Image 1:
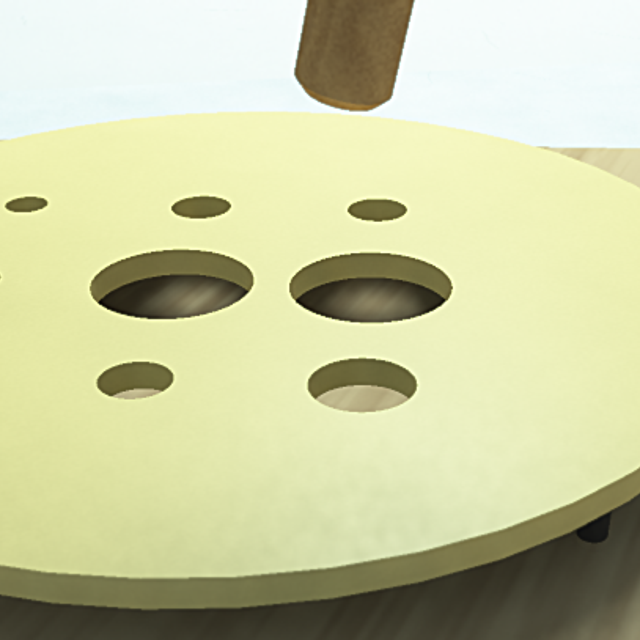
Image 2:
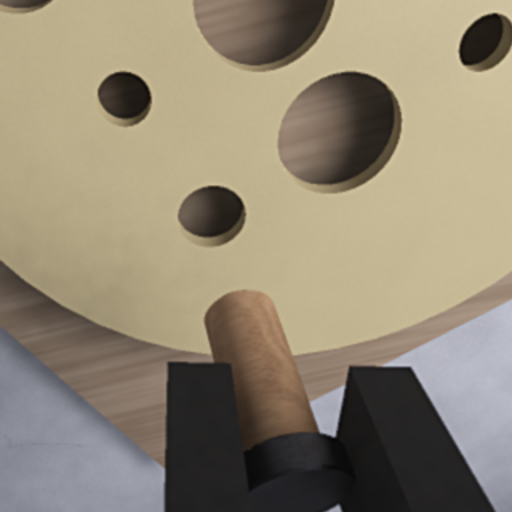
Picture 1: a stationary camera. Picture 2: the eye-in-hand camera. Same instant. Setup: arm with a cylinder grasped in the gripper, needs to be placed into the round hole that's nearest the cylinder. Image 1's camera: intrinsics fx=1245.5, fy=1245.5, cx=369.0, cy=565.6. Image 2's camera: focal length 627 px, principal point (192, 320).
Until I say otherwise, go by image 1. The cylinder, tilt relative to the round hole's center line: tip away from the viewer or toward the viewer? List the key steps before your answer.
If it were straight, the cylinder would be seen about 73° from end-on
It's seen about 71° from end-on
Its back end leans 73 - 71 = 2° toward the viewer, so its tip points away from the viewer
Answer: Away
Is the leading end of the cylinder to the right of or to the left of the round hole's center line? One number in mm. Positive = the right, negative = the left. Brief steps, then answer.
Tip at (340, 95), round hole at (362, 384)
Gap along the axis ≈ 44.8 mm
Pushed straight in, it lands at (344, 377)
Its miss has a component of 17.6 px to the left
Scale that way ≈ 6.18 px/mm
Offset = 17.6 / 6.18 = 2.8 mm
Answer: -2.8
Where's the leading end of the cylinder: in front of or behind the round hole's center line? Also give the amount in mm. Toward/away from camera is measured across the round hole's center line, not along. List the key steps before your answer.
Image 1: tip at (340, 95), round hole at (362, 384)
Image 2: tip at (237, 308), round hole at (211, 217)
Let g be the gap along the axis, d the offset away from image 1's camera, and s the offset to the right in image 1
s ≈ -2.8 mm
In image 1 it looks 40.1 mm out along the axis: 0.87 g + 0.49 d = 40.1
In image 2 it looks 0.9 mm across the axis (right is positive): 0.91 d + 0.41 s = 0.9
Solving: g = 44.8 mm, d = 2.3 mm
Answer: Behind, 2.3 mm
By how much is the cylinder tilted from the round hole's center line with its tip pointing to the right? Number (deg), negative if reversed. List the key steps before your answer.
Tip at (340, 95)
10 mm back along its center line: (356, 23)
If it were straight, that would be at (339, 20)
The difference has a component of 16.1 px to the right
At about 7.38 px/mm, that's 16.1 / 7.38 = 2.2 mm
Its back end leans asin(2.2 / 10) = 13° that way, so its tip points to the left
Answer: -13
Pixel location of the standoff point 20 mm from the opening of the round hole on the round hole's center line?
(361, 267)
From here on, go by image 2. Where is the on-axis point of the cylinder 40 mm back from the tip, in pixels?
(294, 496)
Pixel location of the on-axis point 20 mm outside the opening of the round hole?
(221, 258)
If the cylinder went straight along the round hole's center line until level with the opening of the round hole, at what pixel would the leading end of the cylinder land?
(212, 204)
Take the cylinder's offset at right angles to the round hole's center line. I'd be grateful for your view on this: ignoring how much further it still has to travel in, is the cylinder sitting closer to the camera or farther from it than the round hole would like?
closer
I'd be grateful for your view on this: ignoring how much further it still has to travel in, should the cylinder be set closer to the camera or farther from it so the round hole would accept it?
farther
